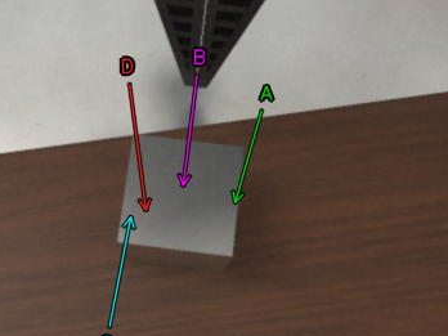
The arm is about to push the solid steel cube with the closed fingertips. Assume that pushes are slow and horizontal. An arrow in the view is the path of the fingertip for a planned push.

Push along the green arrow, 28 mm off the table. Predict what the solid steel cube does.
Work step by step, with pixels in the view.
The push goes from (261, 110) to (235, 202).
In the view, it goes mostly down.
The center of mass is at (180, 208). Projected to the push's height, it's at (180, 202).
The push's line passes right of the center of mass.
Pushing down, right of the center of mass, turns it clockwise.
Answer: It slides, and turns clockwise by about 35° (seen from above).
